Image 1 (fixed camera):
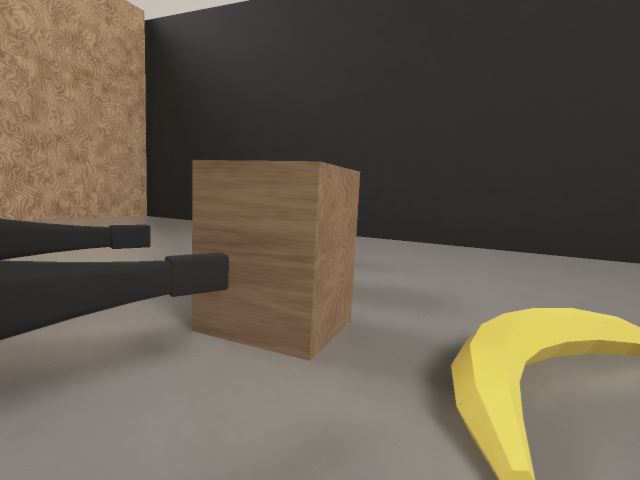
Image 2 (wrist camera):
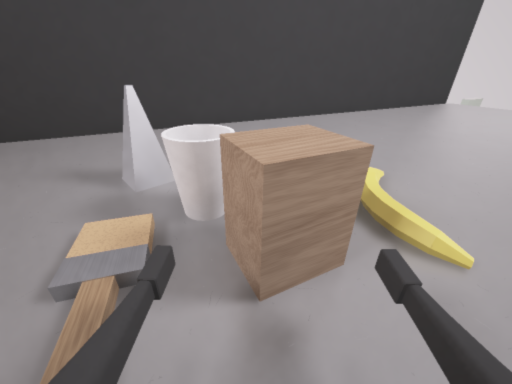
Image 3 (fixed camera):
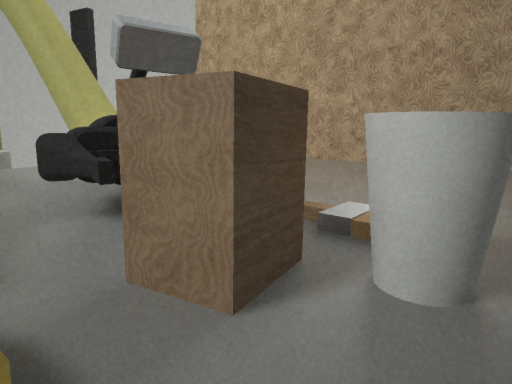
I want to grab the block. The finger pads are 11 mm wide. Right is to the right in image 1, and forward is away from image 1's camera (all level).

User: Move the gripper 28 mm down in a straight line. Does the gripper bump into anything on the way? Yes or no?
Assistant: Yes
